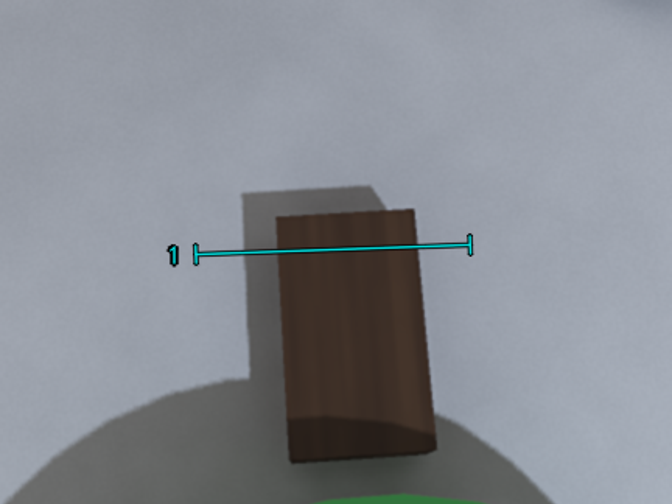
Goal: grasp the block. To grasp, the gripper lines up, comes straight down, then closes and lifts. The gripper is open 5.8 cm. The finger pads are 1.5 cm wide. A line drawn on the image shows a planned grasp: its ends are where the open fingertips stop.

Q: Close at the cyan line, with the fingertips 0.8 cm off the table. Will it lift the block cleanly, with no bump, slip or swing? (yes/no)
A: yes
